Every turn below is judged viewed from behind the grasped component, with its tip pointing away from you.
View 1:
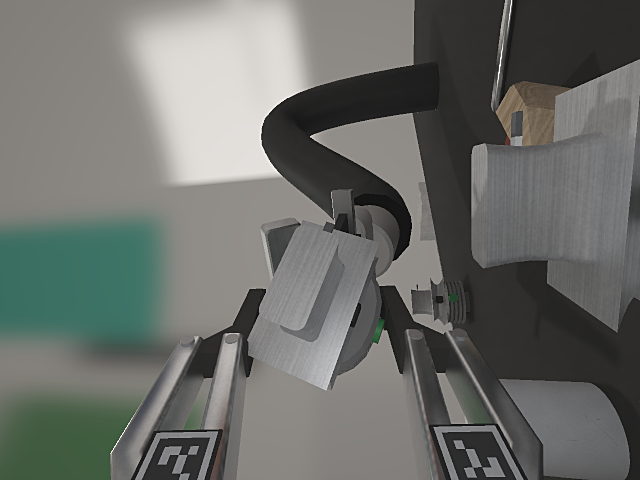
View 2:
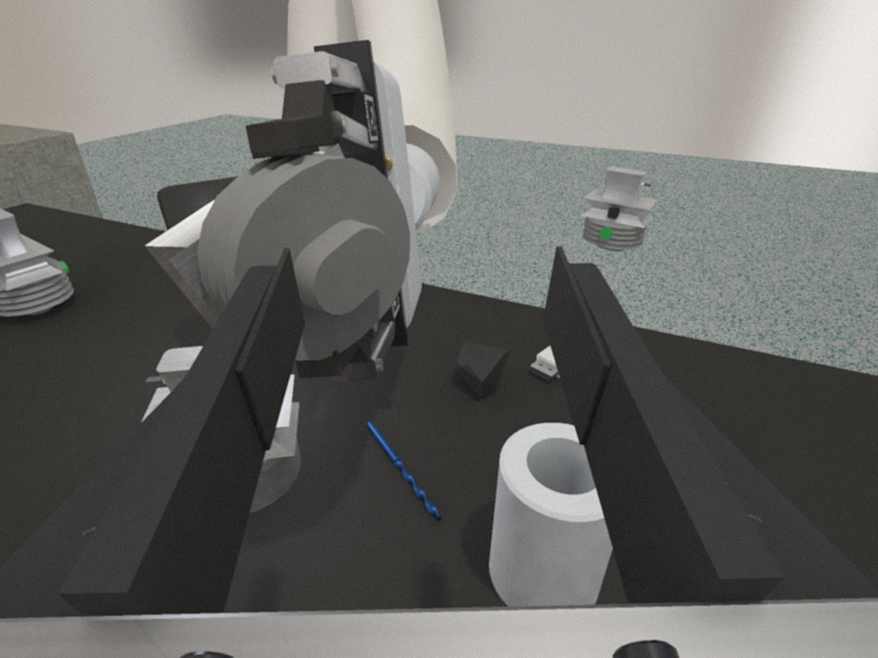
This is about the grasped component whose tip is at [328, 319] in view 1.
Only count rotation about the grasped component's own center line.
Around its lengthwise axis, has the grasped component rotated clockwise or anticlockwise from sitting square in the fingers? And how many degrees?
Clockwise, 23°
